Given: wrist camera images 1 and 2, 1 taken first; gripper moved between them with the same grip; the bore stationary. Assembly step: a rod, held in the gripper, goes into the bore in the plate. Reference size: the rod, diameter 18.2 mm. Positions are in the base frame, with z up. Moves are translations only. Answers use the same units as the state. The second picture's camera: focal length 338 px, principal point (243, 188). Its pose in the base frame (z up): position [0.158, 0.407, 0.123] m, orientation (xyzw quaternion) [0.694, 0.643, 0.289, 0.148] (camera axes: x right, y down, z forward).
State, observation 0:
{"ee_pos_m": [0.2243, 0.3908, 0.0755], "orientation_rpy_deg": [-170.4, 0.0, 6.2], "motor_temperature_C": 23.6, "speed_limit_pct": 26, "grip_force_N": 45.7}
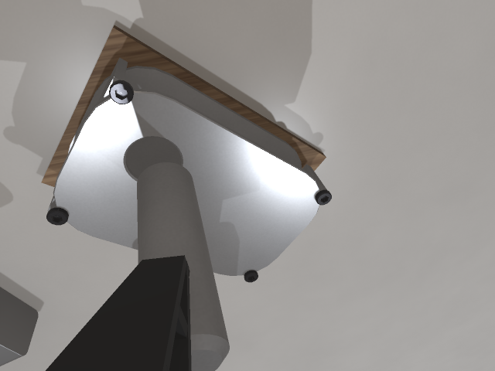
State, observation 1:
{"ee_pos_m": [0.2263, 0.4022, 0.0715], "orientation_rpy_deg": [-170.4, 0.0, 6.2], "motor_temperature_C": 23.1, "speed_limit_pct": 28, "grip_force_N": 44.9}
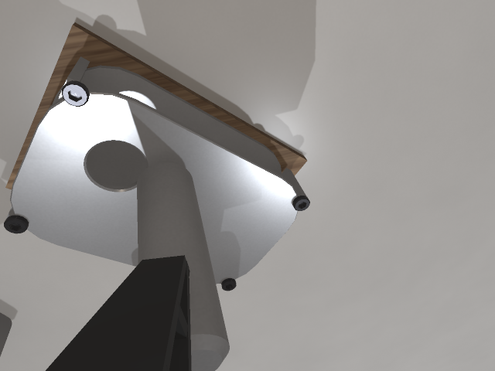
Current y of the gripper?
0.4022 m
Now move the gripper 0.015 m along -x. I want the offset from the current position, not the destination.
[-0.0150, 0.0000, 0.0000]
